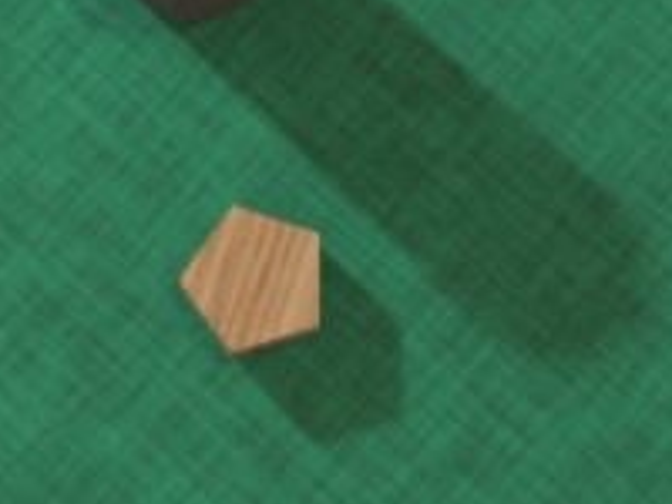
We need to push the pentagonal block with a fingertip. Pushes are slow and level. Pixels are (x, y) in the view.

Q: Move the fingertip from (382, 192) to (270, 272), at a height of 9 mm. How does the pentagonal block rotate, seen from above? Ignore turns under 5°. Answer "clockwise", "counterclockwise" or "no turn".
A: no turn
